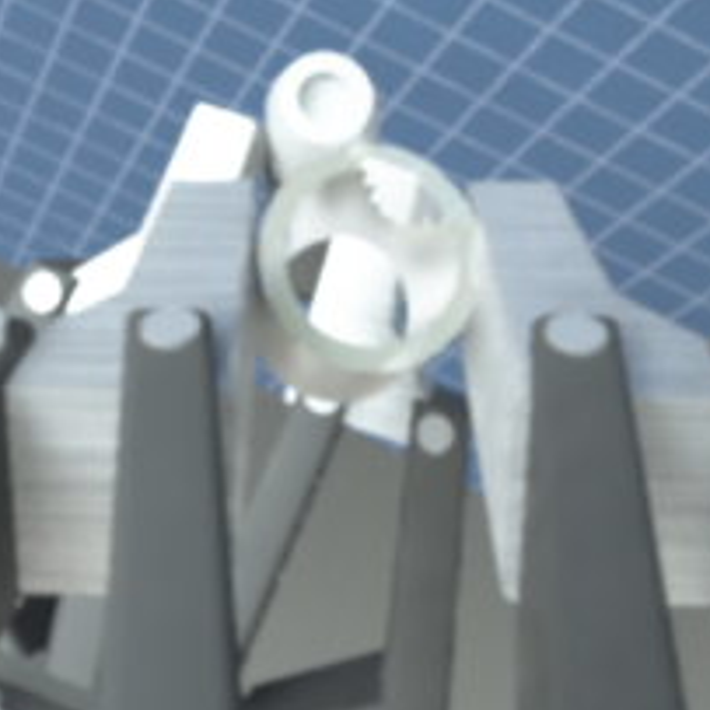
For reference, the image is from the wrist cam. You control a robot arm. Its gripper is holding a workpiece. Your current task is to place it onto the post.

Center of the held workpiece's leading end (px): [339, 308]
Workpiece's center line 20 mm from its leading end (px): [357, 277]
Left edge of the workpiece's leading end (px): [248, 307]
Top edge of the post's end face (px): [324, 54]
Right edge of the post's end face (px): [370, 97]
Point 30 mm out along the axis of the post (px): [331, 16]
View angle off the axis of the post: 18 deg
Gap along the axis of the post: 14.3 mm
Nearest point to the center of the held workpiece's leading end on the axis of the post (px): [327, 61]
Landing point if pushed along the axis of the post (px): [335, 327]
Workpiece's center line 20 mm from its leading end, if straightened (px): [346, 276]
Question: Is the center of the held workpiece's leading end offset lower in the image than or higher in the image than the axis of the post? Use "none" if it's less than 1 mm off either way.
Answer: Lower
